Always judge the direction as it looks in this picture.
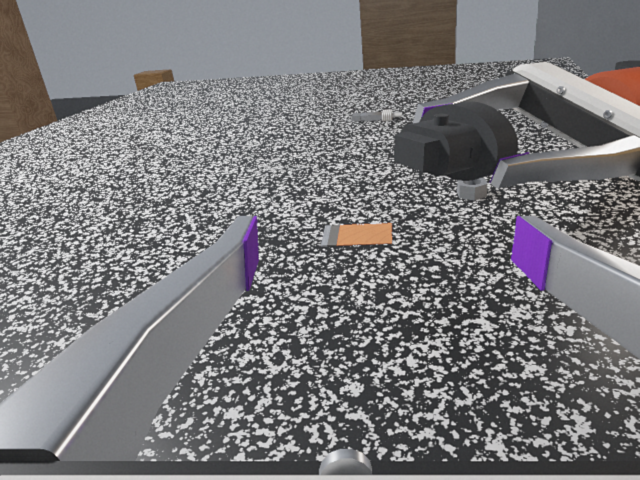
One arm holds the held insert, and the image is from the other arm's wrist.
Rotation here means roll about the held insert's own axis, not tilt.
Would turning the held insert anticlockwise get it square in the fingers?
No
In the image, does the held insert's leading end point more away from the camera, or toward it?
Toward
